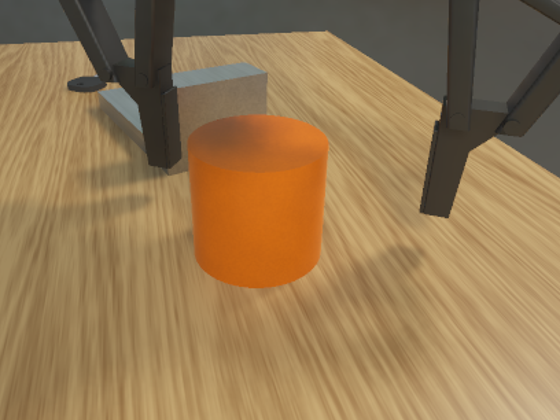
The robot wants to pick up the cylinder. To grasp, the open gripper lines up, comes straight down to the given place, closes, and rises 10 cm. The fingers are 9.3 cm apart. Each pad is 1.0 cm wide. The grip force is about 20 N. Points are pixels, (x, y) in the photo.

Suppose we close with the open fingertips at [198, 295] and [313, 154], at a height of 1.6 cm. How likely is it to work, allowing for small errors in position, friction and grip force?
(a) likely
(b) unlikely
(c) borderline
a
